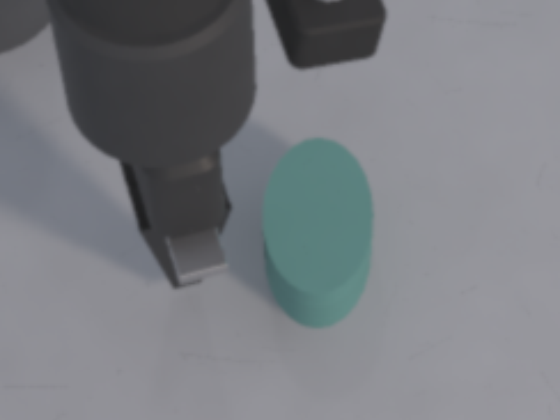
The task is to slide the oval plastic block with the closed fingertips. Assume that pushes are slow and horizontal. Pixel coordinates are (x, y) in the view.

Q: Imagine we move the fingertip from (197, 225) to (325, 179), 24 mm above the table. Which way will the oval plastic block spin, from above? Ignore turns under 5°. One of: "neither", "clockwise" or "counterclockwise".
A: clockwise
